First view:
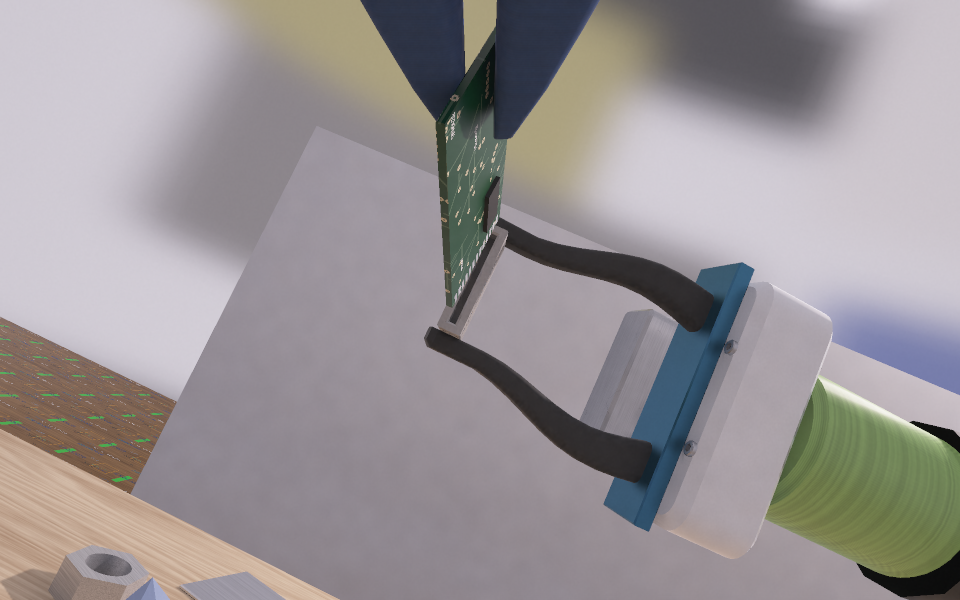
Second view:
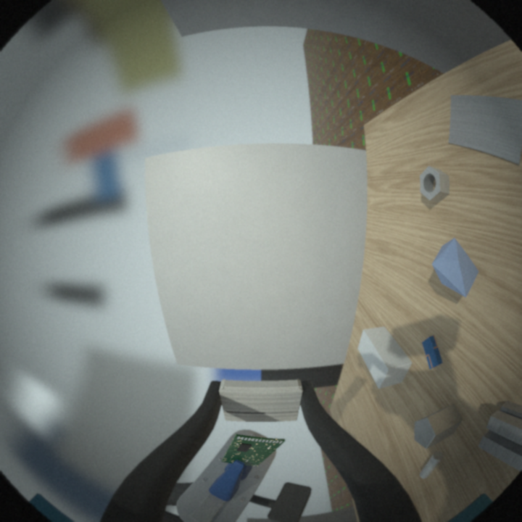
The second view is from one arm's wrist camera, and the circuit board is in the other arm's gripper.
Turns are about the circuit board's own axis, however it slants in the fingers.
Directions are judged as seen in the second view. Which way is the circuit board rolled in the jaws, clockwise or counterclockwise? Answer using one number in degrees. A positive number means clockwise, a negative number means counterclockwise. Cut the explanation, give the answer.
-25

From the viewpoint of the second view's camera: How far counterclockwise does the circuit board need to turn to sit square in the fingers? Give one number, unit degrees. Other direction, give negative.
-25

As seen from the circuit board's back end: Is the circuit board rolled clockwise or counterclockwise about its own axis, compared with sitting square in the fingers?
clockwise
